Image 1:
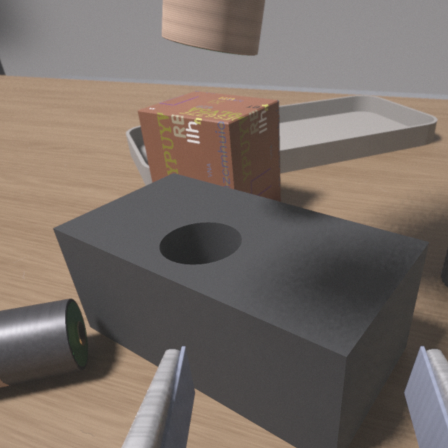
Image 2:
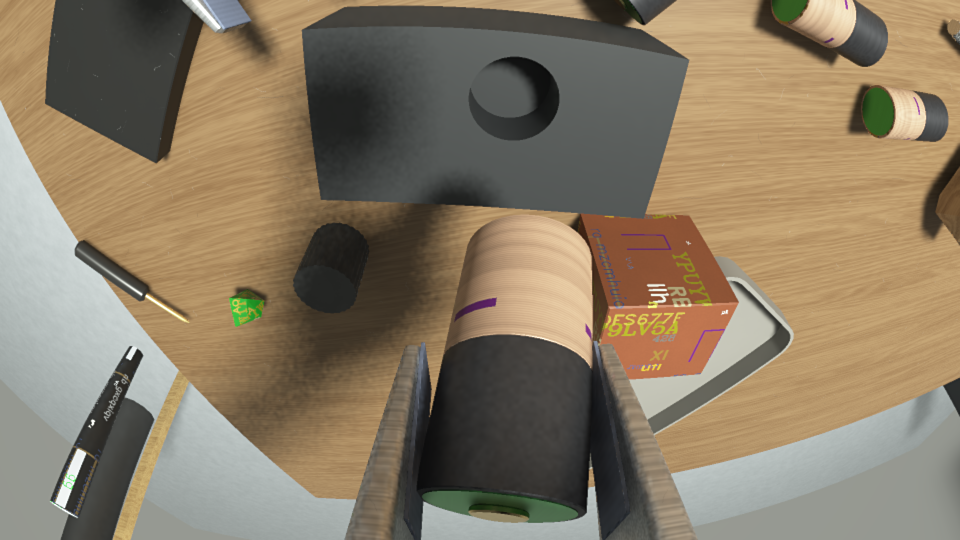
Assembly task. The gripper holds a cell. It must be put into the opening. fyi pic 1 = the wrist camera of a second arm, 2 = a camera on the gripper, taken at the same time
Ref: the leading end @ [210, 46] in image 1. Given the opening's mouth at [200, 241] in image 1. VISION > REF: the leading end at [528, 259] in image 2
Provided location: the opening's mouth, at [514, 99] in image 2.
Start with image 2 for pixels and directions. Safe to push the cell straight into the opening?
Not yet. Swing the cell's rear end 10° right and 7° closer to the camera, pivoting on its leading end. Shift the cell 3 mm right and 15 mm closer to the camera. Then slide it straight in.
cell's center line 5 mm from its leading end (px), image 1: [212, 25]
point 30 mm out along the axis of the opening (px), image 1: [187, 149]
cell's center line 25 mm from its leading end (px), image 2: [517, 367]
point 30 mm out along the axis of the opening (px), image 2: [523, 142]
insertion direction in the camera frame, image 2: [0.00, -0.66, 0.75]
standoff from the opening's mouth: 54 mm
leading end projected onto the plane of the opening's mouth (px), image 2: [512, 147]
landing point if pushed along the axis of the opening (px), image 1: [228, 221]
